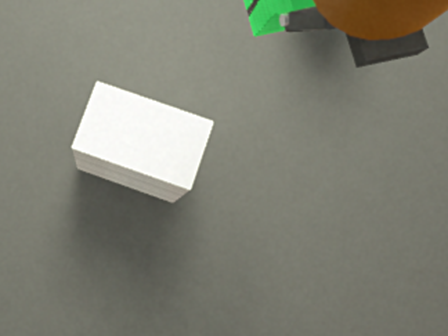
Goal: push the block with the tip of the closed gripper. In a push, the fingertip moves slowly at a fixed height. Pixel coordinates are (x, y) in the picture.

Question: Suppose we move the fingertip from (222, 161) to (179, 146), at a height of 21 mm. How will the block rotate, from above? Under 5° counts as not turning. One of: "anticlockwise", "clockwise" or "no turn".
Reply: anticlockwise
